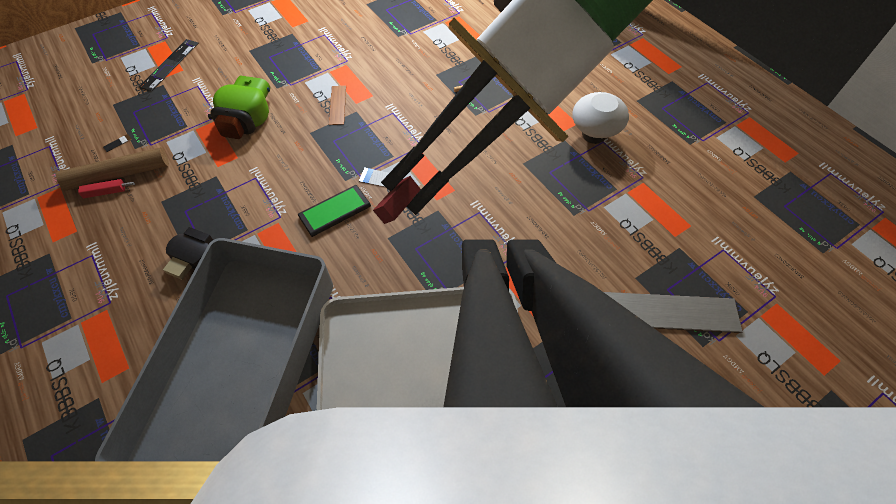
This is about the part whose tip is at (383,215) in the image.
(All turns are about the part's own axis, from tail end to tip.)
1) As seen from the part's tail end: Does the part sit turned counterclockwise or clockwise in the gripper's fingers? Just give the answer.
Counterclockwise
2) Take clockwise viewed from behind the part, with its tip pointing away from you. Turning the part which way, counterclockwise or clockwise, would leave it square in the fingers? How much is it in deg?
Clockwise, 13°
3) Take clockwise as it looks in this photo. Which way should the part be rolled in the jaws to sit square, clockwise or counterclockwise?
Counterclockwise
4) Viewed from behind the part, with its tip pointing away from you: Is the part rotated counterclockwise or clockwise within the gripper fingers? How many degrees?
Counterclockwise, 13°
